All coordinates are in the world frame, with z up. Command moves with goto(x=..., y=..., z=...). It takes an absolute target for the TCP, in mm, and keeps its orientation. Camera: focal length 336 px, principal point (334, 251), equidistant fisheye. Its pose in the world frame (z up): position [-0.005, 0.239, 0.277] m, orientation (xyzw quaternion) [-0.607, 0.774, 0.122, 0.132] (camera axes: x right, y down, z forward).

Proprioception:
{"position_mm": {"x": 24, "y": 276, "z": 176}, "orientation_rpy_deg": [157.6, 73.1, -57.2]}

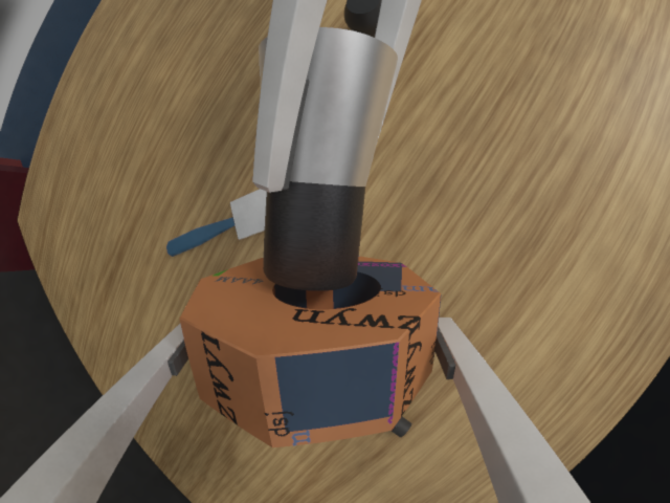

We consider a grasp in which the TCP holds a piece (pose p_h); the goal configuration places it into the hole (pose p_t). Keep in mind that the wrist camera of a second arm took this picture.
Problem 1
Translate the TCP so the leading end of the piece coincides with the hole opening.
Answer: goto(x=19, y=271, z=176)
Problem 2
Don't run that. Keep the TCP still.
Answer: goto(x=24, y=276, z=176)
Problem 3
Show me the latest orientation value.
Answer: [157.6, 73.1, -57.2]
